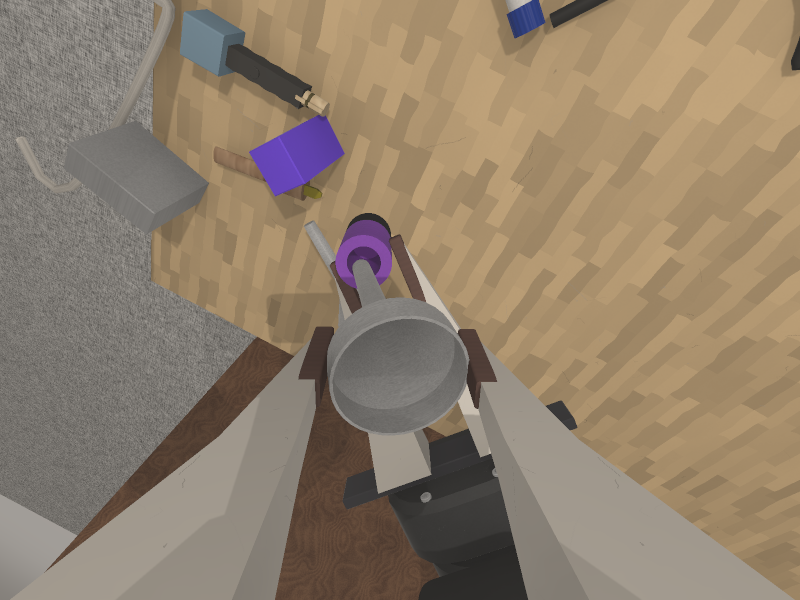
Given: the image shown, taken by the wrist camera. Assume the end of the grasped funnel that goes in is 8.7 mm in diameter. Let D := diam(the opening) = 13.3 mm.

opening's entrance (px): x=363, y=262
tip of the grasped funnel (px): x=361, y=267
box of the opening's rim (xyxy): [346, 246, 380, 279]
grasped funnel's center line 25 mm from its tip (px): x=370, y=294
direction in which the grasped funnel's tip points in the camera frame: [-0.22, -0.44, 0.87]
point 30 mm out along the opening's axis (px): x=359, y=287
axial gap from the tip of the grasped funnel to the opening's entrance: 1 mm
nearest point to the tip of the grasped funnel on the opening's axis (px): x=363, y=263
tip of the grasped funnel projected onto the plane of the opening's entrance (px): x=361, y=267
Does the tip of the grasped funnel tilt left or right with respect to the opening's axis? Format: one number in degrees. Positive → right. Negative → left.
-11.4
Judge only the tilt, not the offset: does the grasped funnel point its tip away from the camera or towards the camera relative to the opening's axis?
towards
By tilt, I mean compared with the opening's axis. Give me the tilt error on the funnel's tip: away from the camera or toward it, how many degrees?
Toward the camera, 3.5°
